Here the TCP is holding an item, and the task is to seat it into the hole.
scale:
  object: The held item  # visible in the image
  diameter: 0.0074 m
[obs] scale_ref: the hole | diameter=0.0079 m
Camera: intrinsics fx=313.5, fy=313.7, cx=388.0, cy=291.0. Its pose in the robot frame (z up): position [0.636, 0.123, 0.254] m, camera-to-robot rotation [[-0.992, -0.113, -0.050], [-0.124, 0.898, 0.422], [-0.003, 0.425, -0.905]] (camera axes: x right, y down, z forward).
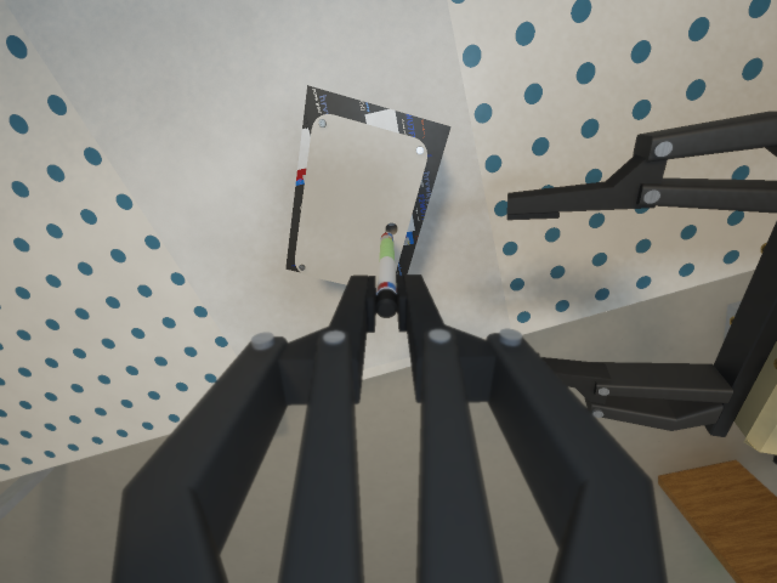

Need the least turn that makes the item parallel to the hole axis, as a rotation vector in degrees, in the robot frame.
[0, 0, 0]
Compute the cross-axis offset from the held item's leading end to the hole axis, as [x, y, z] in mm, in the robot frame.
[-2.6, -1.0, 0.0]
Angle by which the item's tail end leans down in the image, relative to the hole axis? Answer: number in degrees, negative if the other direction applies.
0
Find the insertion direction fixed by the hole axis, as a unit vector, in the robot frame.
[0.00, 0.00, -1.00]
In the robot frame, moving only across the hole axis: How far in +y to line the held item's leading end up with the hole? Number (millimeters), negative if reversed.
-1.0
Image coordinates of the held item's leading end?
(387, 230)
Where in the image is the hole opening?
(391, 229)
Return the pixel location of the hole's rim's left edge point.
(385, 229)
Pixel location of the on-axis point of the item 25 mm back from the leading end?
(387, 242)
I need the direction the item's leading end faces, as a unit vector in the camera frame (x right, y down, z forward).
[0.00, -0.43, 0.90]
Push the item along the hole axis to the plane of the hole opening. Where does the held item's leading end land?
(387, 230)
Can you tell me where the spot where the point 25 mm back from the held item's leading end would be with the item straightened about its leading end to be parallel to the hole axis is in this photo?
(386, 241)
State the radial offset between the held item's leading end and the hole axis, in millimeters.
2.8
